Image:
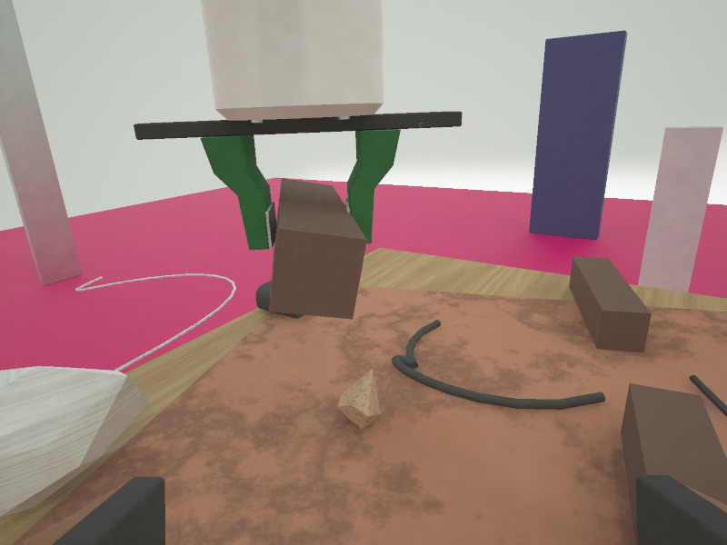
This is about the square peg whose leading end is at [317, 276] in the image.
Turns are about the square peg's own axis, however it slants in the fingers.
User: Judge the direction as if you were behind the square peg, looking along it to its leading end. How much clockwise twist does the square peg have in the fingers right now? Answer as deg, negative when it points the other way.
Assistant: -12

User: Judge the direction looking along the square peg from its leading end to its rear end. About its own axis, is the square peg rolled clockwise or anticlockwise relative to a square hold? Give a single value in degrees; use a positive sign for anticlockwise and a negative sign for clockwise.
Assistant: -12

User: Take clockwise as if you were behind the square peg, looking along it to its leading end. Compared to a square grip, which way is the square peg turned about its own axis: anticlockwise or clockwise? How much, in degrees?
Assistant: anticlockwise, 12 deg

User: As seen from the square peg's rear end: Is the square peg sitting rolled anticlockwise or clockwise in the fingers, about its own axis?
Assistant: anticlockwise
